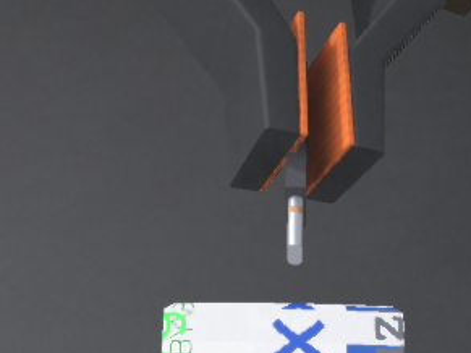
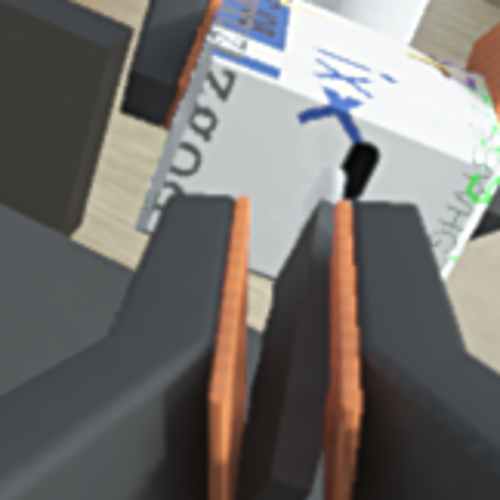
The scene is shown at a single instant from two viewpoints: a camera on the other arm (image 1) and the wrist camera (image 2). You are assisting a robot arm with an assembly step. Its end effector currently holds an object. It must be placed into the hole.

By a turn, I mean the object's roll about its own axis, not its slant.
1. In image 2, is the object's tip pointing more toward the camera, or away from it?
away

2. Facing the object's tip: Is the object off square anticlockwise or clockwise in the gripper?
anticlockwise

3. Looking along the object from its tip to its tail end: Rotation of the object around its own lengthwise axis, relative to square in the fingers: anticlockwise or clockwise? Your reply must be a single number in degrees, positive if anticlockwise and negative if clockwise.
+22

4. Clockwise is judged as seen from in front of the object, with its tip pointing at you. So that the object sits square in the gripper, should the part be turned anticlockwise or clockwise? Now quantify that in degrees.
clockwise, 22°
